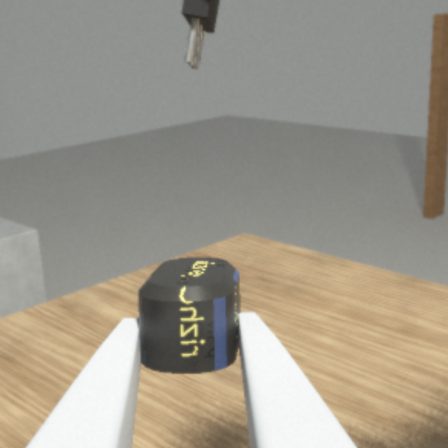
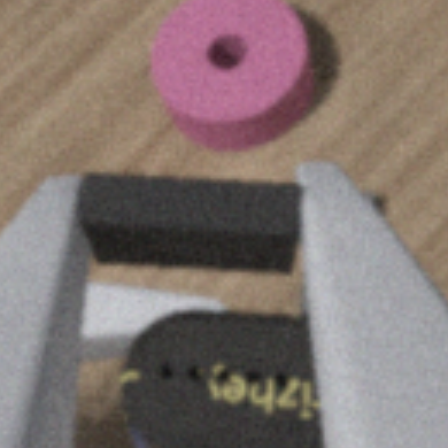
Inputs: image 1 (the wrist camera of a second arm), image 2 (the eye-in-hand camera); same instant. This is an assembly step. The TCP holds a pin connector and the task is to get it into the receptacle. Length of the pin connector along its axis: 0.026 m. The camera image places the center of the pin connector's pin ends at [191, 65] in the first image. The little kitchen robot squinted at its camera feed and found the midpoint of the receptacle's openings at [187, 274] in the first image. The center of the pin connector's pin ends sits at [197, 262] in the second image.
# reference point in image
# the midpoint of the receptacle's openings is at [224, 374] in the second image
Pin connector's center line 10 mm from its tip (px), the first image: [201, 10]
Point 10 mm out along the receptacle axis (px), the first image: [185, 223]
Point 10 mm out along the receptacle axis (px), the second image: [221, 346]
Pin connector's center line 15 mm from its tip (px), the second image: [194, 229]
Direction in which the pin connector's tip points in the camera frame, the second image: [0.01, 0.33, 0.95]
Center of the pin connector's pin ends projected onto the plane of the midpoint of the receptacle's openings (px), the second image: [212, 391]
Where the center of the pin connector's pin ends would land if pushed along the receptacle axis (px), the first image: [197, 275]
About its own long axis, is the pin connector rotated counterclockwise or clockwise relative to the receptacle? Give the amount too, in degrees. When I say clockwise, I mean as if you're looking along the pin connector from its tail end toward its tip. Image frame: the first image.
1 degree counterclockwise
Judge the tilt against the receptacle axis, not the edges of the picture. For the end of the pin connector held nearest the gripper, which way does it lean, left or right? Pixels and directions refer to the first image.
right
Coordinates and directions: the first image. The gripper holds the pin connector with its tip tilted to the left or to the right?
The tip is tilted to the left.
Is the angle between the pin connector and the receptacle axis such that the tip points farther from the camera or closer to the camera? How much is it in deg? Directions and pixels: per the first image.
1 degree closer
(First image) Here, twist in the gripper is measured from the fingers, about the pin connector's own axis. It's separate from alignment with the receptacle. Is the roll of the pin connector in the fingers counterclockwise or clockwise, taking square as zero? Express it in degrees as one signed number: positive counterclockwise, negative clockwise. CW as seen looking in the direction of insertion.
-6
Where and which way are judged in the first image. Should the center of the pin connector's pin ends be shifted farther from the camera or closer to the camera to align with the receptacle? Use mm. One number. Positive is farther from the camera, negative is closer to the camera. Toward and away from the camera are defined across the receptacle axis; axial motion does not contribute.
2
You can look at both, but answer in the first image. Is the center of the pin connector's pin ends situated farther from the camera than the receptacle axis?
No
